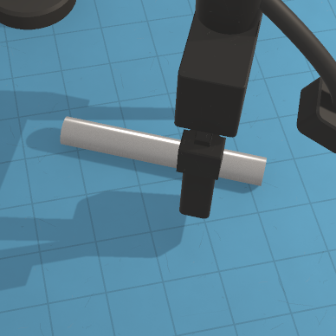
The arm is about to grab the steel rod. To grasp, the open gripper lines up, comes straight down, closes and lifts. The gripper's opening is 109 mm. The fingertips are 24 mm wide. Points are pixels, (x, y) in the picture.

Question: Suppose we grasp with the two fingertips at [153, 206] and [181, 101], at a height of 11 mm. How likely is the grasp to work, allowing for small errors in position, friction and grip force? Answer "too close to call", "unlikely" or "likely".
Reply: likely
